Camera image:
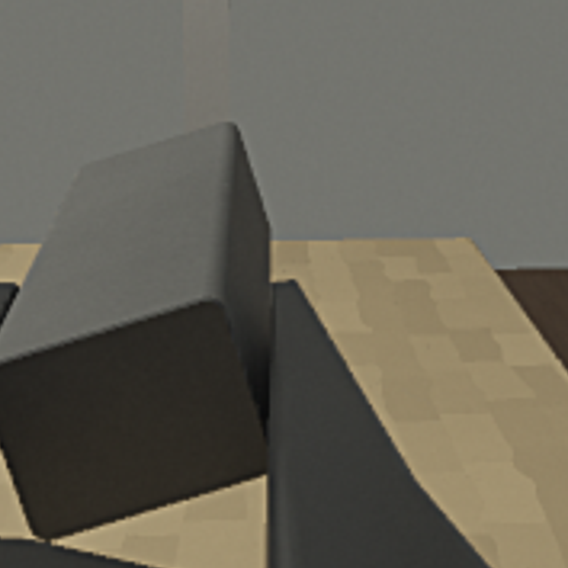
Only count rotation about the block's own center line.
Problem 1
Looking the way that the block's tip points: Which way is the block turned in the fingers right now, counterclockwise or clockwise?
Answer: counterclockwise
